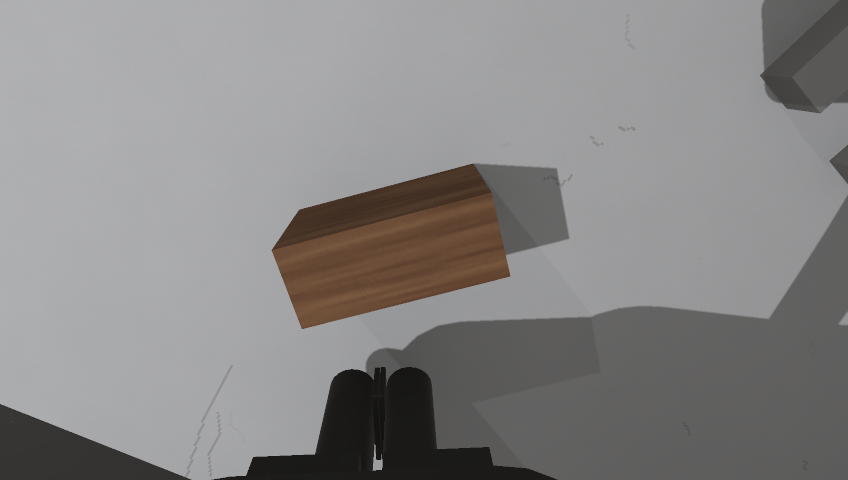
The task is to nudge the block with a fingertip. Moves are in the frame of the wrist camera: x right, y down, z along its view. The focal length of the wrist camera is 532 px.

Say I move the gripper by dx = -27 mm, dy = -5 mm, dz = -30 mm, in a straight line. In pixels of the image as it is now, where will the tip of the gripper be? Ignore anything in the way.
(259, 412)

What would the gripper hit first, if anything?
Nothing
